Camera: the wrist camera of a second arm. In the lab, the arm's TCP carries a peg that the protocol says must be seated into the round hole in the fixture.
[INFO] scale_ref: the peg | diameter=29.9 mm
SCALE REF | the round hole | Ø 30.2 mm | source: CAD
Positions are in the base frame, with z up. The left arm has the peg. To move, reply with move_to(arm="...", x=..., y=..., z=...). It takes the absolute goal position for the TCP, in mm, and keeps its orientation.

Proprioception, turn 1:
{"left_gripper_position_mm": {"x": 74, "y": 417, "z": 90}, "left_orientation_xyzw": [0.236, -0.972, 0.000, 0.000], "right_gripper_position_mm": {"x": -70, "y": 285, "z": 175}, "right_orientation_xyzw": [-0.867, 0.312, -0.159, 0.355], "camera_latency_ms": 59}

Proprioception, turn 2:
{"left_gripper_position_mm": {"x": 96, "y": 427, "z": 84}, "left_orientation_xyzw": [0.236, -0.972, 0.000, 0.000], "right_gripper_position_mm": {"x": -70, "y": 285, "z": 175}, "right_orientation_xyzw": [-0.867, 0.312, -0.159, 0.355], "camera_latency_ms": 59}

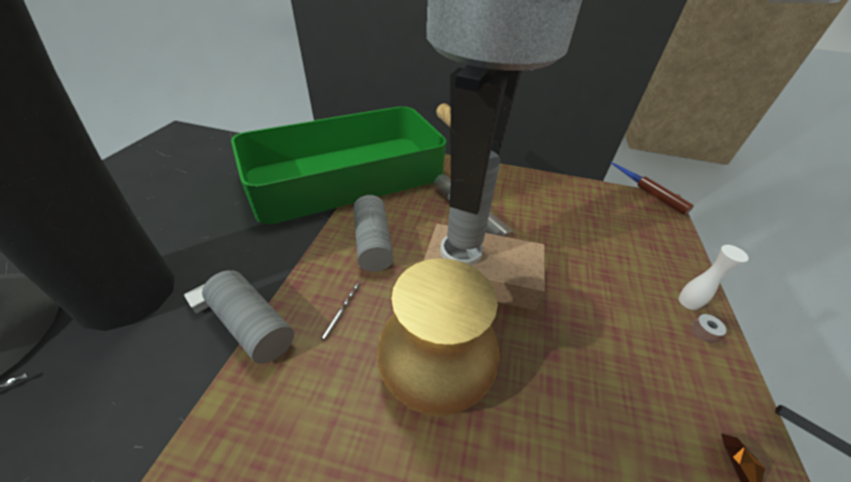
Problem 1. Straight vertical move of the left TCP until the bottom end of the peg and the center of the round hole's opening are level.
move_to(arm="left", x=96, y=427, z=73)
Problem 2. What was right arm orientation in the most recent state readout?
[-0.867, 0.312, -0.159, 0.355]
